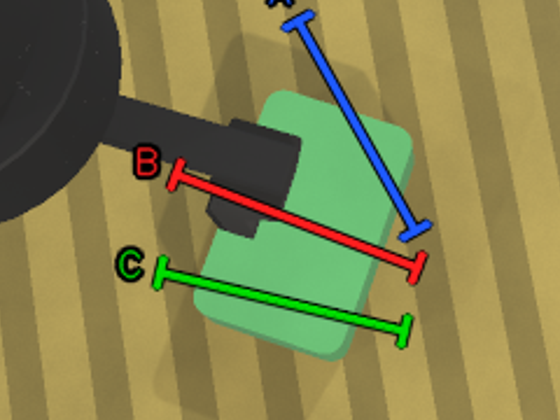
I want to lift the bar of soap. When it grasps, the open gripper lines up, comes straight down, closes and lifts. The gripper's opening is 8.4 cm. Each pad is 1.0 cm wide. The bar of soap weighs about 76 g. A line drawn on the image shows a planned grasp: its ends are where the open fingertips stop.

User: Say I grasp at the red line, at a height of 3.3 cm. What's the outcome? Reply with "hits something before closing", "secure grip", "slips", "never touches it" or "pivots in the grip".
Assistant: never touches it
